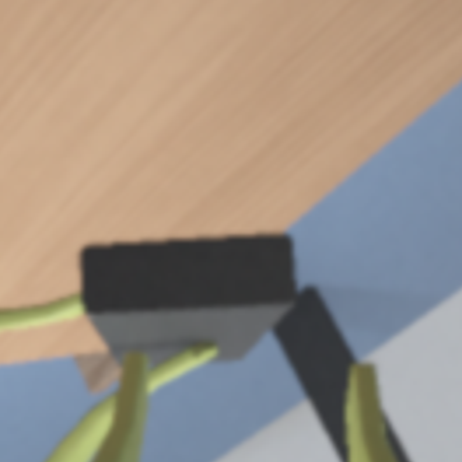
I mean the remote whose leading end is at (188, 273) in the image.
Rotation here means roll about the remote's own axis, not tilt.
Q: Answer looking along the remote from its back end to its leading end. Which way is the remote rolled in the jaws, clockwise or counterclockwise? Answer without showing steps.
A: Counterclockwise
